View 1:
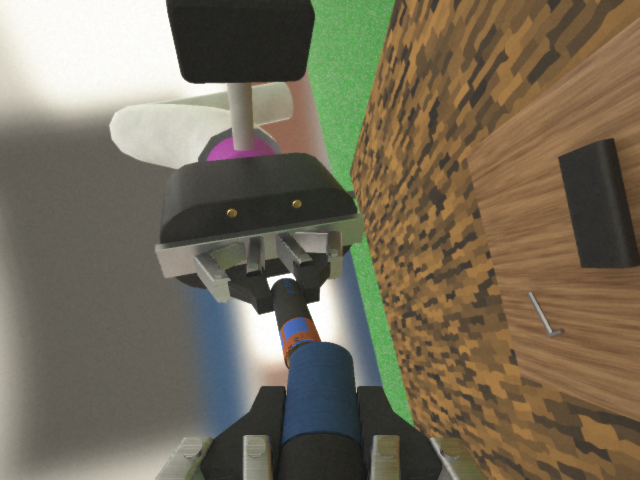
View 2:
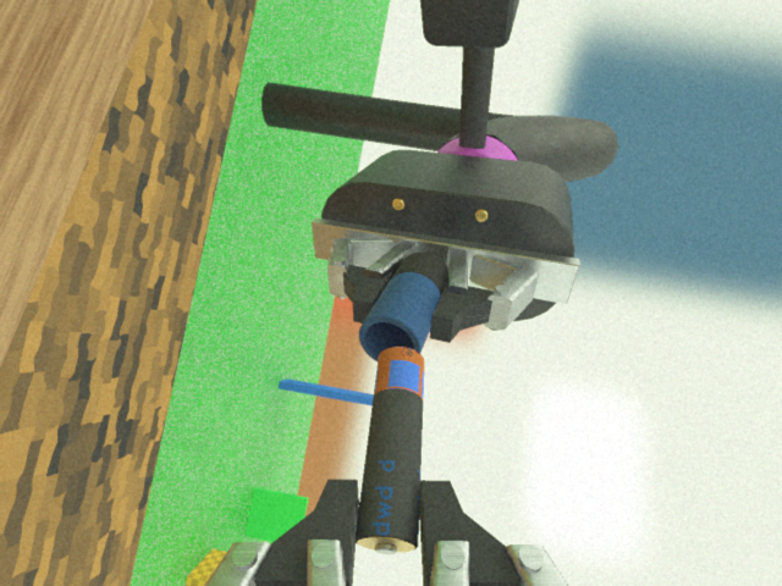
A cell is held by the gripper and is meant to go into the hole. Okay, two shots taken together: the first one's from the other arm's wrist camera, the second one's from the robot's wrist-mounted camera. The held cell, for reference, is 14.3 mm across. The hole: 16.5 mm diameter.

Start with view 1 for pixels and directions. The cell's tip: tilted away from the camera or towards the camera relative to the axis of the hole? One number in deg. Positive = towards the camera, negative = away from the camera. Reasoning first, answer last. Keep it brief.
Tip at (305, 357)
50 mm back along its center line: (285, 290)
If it were straight, that would be at (309, 269)
The difference has a component of 18.0 px away from the camera
At about 1.67 px/mm, that's 18.0 / 1.67 = 10.8 mm
Its back end leans asin(10.8 / 50) = 12° that way, so its tip points towards the camera
So: 12
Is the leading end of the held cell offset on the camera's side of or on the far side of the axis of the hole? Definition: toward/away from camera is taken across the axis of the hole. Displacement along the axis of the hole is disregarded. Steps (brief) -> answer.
View 1: tip at (305, 357), hole at (321, 362)
View 2: tip at (401, 359), hole at (388, 343)
Let g be the gap along the axis, d the offset away from view 1's camera, and s the offset to the right in view 1
s ≈ -5.3 mm
In view 1 it looks 1.4 mm out along the axis: 0.79 g - 0.62 d - 0.02 s = 1.4
In view 2 it looks 2.6 mm out along the axis: 0.7 g + 0.66 d + 0.27 s = 2.6
Solving: g = 3.5 mm, d = 2.4 mm
So: Far side
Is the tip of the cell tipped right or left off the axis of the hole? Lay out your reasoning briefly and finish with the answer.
Tip at (305, 357)
50 mm back along its center line: (285, 290)
If it were straight, that would be at (309, 269)
The difference has a component of 24.4 px left
At about 2.12 px/mm, that's 24.4 / 2.12 = 11.5 mm
Its back end leans asin(11.5 / 50) = 13° that way, so its tip points right
So: Right
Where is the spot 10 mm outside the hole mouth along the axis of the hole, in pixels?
(321, 338)
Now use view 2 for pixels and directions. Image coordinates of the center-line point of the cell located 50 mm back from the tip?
(386, 545)
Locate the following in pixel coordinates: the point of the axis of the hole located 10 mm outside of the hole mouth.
(377, 364)
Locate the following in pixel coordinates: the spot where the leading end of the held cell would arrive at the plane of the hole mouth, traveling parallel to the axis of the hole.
(404, 352)
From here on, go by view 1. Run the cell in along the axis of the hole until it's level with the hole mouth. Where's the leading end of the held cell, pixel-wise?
(305, 366)
